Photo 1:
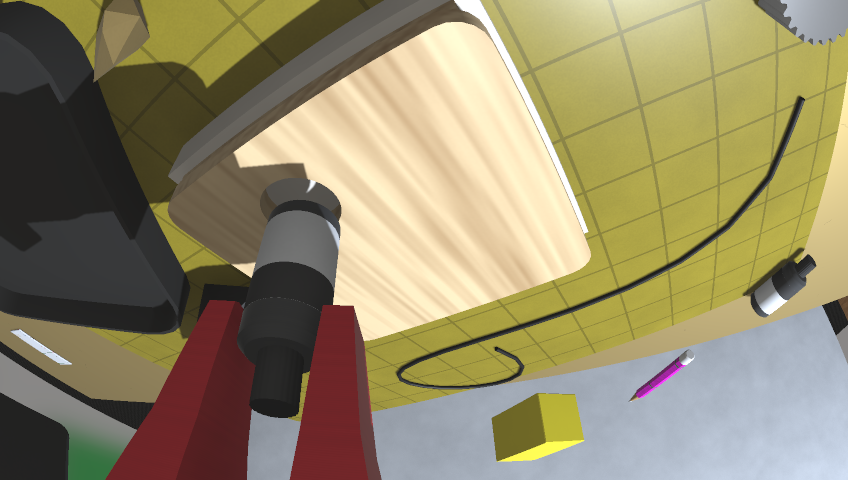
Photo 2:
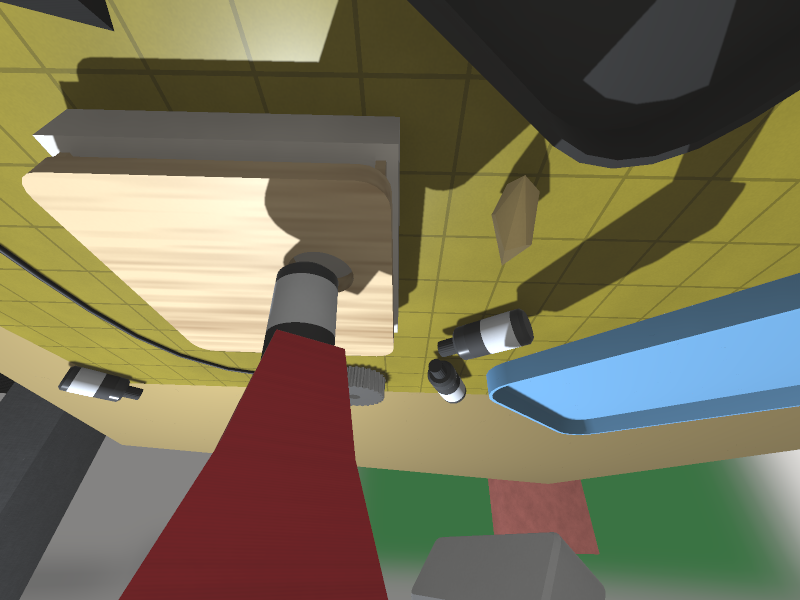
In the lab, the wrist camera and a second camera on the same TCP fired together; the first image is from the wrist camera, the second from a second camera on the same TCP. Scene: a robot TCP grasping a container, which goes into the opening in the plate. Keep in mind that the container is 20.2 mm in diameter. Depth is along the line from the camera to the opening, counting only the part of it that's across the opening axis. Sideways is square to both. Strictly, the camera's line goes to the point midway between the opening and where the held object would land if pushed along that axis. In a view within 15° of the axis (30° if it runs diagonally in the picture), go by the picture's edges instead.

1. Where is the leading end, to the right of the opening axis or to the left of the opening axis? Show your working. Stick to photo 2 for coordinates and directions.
Leading end at [308, 276], opening at [321, 274]
Gap along the axis ≈ 2.0 mm
Pushed straight in, it lands at [309, 271]
Its miss has a component of 11.7 px to the left
Scale that way ≈ 2.98 px/mm
Offset = 11.7 / 2.98 = 3.9 mm
Final answer: left
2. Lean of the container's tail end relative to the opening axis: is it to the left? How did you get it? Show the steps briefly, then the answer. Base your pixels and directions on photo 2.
Leading end at [308, 276]
20 mm back along its center line: [302, 328]
If it were straight, that would be at [295, 326]
The difference has a component of 6.5 px to the right
At about 3.37 px/mm, that's 6.5 / 3.37 = 1.9 mm
Its tail end leans asin(1.9 / 20) = 5° that way, so its leading end points to the left
Final answer: no
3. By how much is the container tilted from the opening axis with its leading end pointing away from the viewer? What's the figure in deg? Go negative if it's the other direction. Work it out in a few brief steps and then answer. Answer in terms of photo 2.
If it were straight, the container would be seen about 53° from end-on
It's seen about 54° from end-on
Its tail end leans 54 - 53 = 1° away from the viewer, so its leading end points toward the viewer
Final answer: -1
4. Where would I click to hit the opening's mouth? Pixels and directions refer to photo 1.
[300, 208]
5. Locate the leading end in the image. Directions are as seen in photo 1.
[305, 223]
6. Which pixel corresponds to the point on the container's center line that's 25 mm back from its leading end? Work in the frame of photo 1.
[291, 295]
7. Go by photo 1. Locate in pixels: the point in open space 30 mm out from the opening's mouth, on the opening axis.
[284, 304]
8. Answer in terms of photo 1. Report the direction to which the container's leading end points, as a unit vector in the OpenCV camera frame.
[-0.05, -0.71, 0.71]
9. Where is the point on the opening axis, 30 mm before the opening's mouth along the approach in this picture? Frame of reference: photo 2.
[303, 352]
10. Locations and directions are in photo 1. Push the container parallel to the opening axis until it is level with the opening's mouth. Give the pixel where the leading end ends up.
[305, 217]
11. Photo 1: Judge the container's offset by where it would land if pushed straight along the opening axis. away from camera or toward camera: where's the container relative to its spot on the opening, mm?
away from camera, 3.4 mm
